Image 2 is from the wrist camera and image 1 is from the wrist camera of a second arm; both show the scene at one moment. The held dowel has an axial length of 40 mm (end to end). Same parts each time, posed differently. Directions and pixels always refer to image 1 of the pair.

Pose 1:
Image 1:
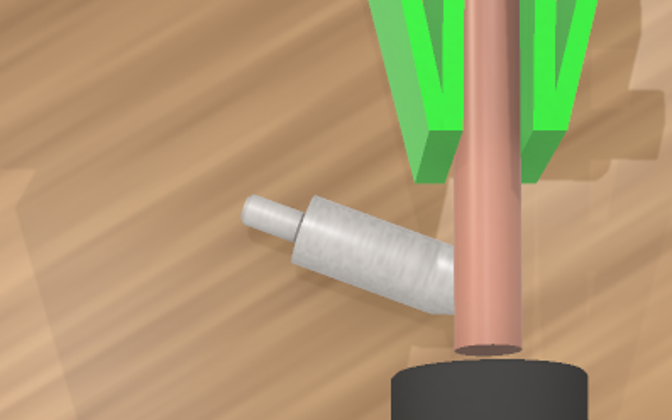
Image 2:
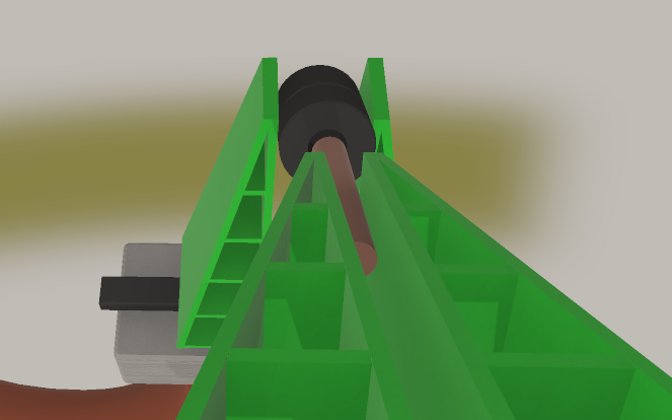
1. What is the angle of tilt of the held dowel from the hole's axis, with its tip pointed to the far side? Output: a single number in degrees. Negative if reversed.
0

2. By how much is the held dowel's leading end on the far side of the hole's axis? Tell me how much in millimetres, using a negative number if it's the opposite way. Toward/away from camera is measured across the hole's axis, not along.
0.0

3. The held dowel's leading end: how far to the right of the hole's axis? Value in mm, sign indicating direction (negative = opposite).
0.0
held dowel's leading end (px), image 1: [488, 350]
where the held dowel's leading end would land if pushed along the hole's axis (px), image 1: [488, 375]
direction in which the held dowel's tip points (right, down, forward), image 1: [0.00, 1.00, -0.05]

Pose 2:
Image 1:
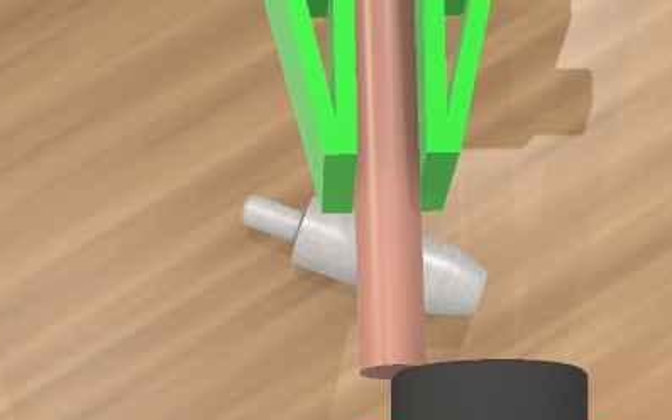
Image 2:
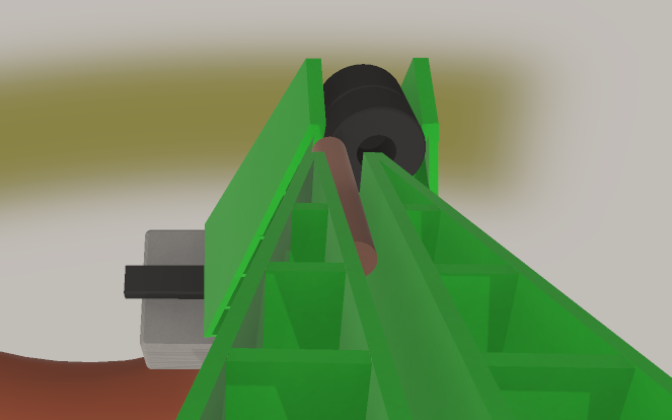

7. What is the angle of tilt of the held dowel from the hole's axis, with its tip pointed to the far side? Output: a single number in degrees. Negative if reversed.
-3

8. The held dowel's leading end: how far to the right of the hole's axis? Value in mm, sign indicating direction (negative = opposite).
-9.5
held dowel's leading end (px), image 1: [392, 372]
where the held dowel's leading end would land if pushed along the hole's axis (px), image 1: [392, 375]
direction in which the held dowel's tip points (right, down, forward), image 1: [0.02, 0.99, -0.10]

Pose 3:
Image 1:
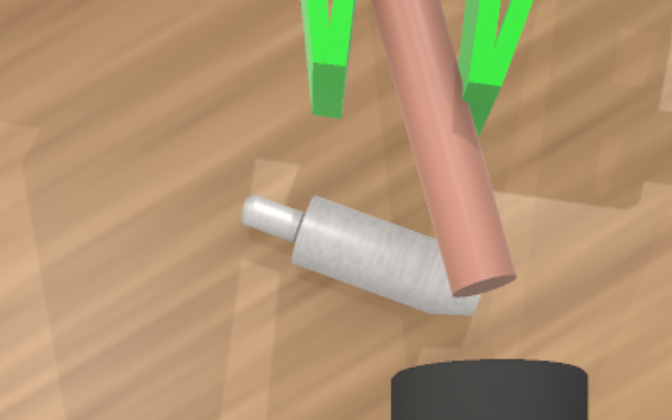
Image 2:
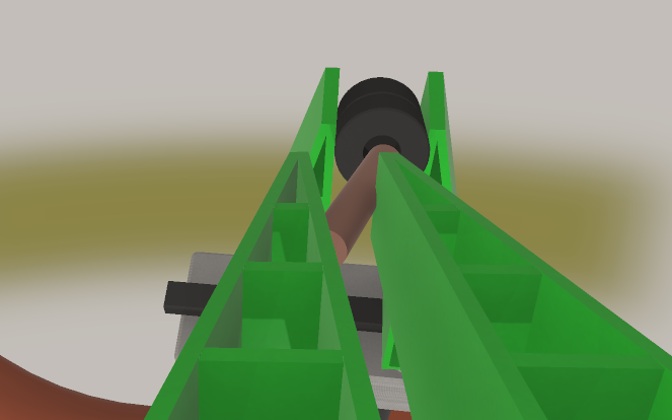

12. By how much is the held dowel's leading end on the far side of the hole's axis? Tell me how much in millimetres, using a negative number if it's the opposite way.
+2.0

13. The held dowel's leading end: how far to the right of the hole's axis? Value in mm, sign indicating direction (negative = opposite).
-0.3
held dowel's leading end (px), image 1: [484, 286]
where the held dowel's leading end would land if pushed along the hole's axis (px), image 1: [485, 378]
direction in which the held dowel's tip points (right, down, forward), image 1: [0.26, 0.96, -0.05]

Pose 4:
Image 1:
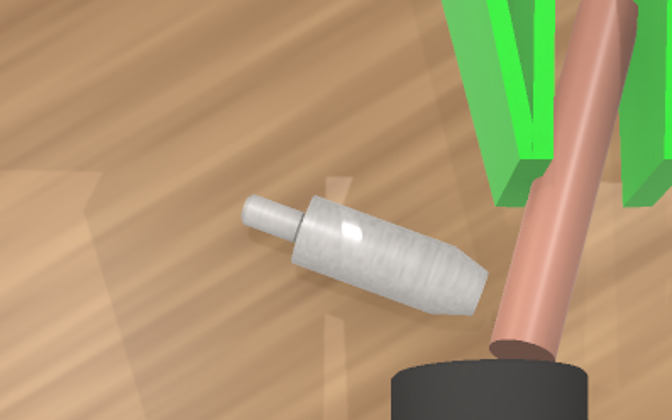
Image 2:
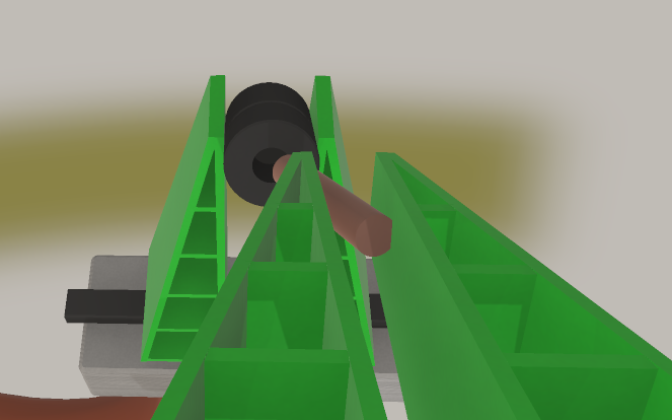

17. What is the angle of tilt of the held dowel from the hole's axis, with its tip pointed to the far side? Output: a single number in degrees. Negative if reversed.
-13

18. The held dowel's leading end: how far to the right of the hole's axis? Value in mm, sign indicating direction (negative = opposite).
+3.3
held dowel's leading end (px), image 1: [522, 354]
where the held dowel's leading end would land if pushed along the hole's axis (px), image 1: [522, 374]
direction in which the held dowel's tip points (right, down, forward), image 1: [-0.27, 0.94, -0.22]
